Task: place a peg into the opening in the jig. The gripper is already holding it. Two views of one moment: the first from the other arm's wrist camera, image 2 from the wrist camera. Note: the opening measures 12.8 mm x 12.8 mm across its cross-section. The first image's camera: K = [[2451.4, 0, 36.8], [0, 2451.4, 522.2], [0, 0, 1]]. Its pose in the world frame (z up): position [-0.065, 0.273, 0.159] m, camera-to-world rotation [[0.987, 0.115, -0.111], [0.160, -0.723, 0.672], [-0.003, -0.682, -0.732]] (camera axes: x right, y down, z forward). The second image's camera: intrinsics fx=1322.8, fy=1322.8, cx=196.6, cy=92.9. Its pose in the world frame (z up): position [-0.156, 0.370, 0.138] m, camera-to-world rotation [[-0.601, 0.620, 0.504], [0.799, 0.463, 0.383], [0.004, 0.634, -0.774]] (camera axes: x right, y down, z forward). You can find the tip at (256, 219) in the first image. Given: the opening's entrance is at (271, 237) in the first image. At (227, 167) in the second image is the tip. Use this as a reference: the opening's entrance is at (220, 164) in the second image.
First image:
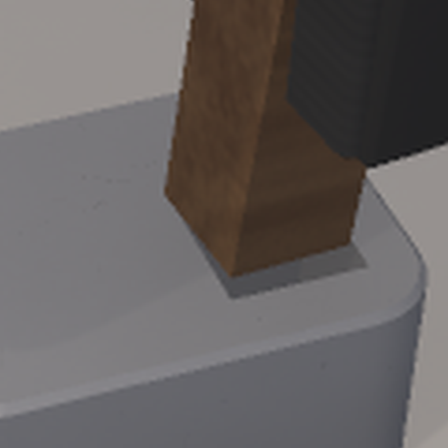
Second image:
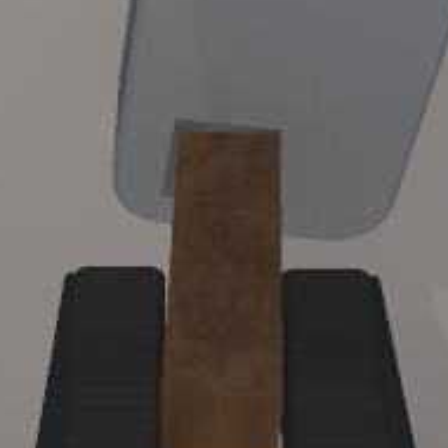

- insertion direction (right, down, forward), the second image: [0.00, -0.63, 0.77]
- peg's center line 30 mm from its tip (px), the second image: (221, 381)
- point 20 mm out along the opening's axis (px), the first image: (287, 47)
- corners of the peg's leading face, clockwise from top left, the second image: (178, 130), (280, 134), (274, 202), (178, 198)
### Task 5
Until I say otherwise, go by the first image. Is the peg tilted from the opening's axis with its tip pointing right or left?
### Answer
left
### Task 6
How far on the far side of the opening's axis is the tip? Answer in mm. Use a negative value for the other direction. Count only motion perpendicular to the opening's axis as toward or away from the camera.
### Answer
0
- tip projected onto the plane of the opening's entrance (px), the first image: (254, 235)
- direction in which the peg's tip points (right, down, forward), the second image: [0.04, -0.69, 0.72]
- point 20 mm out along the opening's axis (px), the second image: (223, 288)
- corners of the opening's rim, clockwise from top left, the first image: (175, 208), (309, 177), (369, 266), (231, 300)
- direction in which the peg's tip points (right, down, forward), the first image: [-0.08, 0.68, 0.73]
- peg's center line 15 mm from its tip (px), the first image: (283, 78)
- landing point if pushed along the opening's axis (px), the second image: (227, 157)
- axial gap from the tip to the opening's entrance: 2 mm
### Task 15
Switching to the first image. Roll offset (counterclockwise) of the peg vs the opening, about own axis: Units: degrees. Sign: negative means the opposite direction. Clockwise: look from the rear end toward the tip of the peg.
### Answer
+8
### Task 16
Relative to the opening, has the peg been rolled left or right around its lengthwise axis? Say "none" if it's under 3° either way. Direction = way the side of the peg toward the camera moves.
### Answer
right
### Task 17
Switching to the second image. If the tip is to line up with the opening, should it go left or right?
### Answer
left
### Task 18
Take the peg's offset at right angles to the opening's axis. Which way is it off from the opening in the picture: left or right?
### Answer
Right
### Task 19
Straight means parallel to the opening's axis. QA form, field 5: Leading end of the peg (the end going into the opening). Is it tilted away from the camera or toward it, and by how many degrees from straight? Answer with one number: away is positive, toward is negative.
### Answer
-4°
